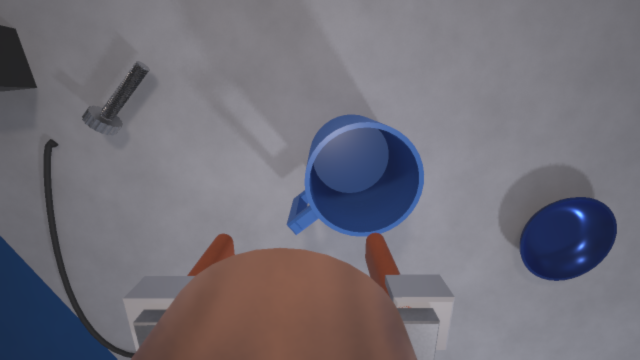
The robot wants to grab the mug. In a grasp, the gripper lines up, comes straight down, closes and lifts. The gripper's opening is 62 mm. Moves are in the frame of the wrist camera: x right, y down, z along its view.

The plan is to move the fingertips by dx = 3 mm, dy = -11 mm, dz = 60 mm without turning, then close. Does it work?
No

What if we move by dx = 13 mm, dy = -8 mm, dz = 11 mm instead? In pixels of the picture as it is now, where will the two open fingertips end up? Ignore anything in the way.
(265, 228) and (386, 228)

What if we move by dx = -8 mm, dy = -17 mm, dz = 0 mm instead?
(218, 212) and (348, 211)

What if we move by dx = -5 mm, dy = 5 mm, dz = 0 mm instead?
(223, 259) and (353, 258)

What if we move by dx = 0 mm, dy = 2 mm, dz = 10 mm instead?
(240, 247) and (361, 246)

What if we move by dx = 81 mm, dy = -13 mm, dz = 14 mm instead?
(396, 217) and (514, 216)

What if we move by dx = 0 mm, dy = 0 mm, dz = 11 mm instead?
(241, 243) and (361, 243)

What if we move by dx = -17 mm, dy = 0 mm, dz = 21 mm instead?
(216, 239) and (328, 238)

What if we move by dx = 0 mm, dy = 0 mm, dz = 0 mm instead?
(234, 249) and (365, 248)
